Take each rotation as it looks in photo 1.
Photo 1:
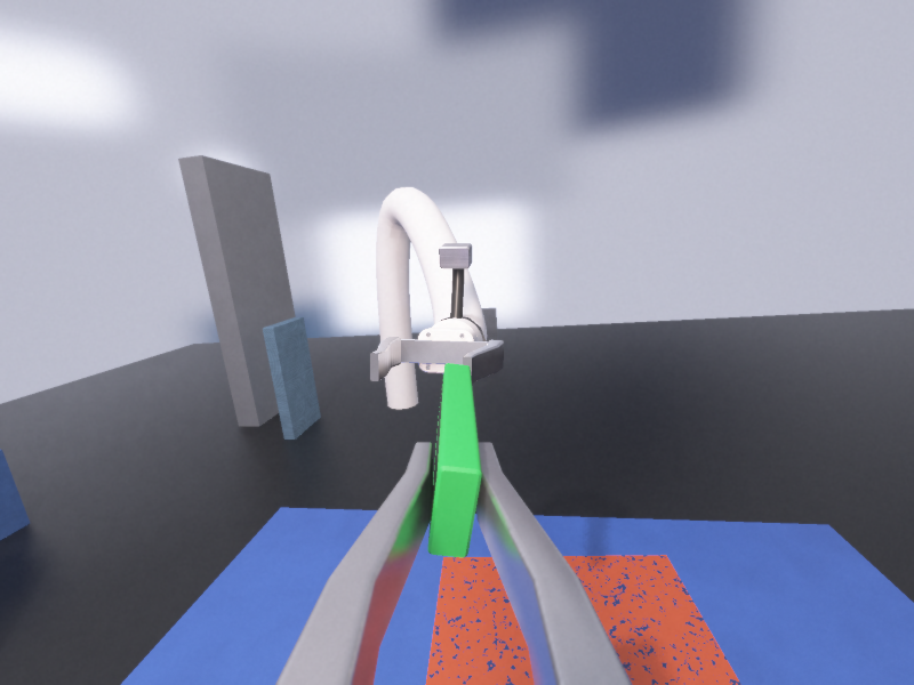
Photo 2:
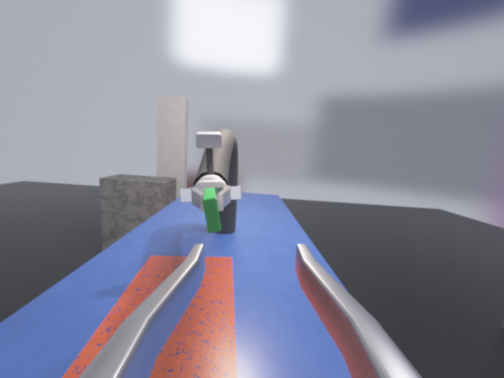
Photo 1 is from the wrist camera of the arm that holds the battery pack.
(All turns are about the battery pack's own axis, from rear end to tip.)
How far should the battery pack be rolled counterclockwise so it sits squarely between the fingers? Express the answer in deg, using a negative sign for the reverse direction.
7
